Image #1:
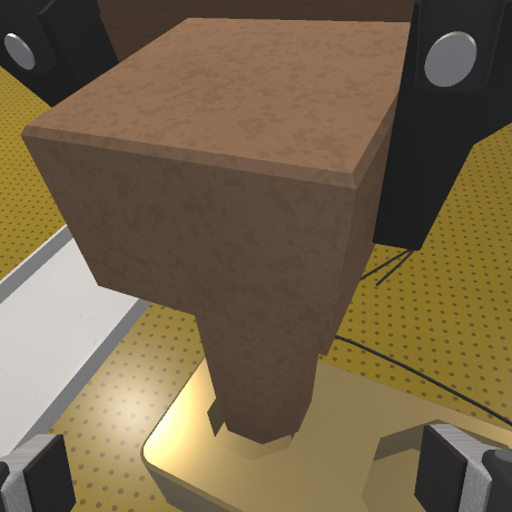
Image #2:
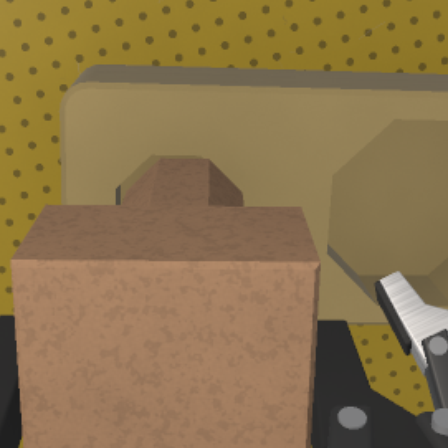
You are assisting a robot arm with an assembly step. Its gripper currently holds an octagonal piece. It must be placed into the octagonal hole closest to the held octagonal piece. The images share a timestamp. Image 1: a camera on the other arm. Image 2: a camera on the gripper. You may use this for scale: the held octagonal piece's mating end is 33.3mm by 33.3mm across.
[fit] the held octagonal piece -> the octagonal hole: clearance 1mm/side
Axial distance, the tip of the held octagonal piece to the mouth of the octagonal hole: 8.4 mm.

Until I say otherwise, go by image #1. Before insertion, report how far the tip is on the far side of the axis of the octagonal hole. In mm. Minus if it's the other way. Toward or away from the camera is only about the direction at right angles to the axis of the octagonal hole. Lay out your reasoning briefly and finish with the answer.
Image #1: tip at (263, 402), octagonal hole at (254, 415)
Image #2: tip at (184, 212), octagonal hole at (175, 212)
Let g be the gap along the axis, d the offset away from image #1's camera, and s the offset to the right in image #1
s ≈ 3.4 mm
In image #1 it looks 5.0 mm out along the axis: 0.48 g + 0.88 d - 0.02 s = 5.0
In image #2 it looks 0.2 mm out along the axis: 0.28 g - 0.9 d - 0.33 s = 0.2
Solving: g = 8.4 mm, d = 1.2 mm
So: 1.2
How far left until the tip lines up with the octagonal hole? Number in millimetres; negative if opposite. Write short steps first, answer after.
Tip at (263, 402), octagonal hole at (254, 415)
Gap along the axis ≈ 8.4 mm
Pushed straight in, it lands at (262, 412)
Its miss has a component of 8.5 px right
Scale that way ≈ 2.49 px/mm
Offset = 8.5 / 2.49 = 3.4 mm
So: 3.4
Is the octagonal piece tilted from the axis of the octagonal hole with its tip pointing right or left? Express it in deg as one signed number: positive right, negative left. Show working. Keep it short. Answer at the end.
Tip at (263, 402)
50 mm back along its center line: (258, 311)
If it were straight, that would be at (268, 309)
The difference has a component of 10.5 px left
At about 3.65 px/mm, that's 10.5 / 3.65 = 2.9 mm
Its rear end leans asin(2.9 / 50) = 3° that way, so its tip points right
So: 3
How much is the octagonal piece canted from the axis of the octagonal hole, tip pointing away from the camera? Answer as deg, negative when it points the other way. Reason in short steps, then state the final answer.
If it were straight, the octagonal piece would be seen about 31° from end-on
It's seen about 30° from end-on
Its rear end leans 31 - 30 = 1° toward the camera, so its tip points away from the camera
So: 1
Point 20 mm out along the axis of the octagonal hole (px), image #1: (254, 388)
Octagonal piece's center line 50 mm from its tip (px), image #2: (178, 279)
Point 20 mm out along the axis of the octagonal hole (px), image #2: (175, 232)
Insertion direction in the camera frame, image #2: [-0.07, -0.28, 0.96]
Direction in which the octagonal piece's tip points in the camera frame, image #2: [-0.02, -0.30, 0.95]
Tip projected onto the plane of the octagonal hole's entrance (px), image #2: (184, 205)
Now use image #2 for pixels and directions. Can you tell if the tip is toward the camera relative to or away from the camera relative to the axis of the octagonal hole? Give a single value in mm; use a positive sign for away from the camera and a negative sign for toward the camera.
-2.2
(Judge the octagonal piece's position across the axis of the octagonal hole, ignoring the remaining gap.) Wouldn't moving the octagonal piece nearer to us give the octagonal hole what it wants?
No
